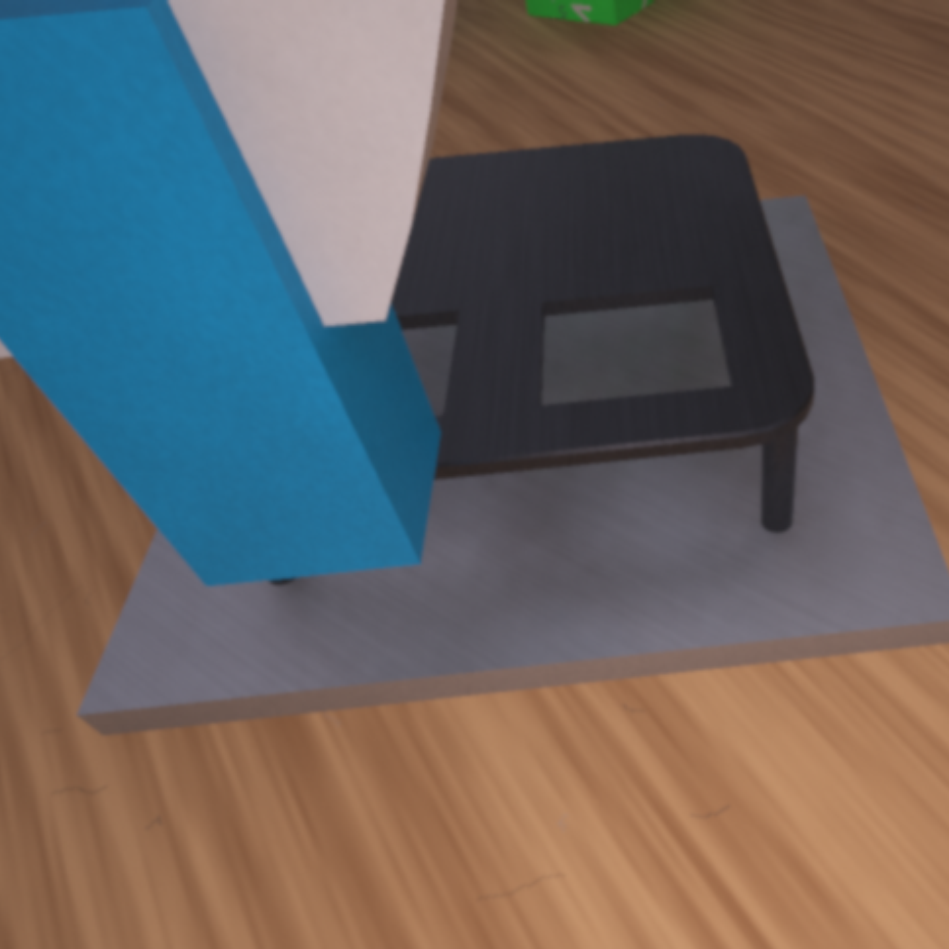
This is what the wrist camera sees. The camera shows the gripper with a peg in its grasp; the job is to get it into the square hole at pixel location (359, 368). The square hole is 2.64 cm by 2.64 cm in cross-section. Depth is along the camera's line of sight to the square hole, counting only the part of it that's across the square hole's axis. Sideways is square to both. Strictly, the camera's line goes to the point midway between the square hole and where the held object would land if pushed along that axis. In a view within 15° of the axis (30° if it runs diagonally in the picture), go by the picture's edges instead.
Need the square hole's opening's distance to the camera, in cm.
13.2 cm
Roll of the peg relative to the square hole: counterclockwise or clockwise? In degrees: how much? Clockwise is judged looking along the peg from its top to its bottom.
0°
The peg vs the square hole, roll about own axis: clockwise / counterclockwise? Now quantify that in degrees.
0°
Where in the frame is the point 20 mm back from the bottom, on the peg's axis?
[240, 342]
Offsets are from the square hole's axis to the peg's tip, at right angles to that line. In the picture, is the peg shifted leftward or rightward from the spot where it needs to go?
It's shifted leftward.
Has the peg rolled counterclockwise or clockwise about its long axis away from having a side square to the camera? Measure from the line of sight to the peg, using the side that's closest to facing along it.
Clockwise
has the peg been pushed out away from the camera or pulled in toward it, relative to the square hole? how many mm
pulled in toward the camera, 30.7 mm
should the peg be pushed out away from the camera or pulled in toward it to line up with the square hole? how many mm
pushed out away from the camera, 30.7 mm
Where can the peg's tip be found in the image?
[332, 503]
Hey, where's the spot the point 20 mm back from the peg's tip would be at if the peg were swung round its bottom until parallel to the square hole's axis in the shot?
[240, 342]
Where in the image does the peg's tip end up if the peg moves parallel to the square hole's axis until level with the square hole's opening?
[342, 521]
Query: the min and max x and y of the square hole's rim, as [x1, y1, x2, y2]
[244, 310, 459, 434]
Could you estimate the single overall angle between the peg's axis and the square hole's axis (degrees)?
0
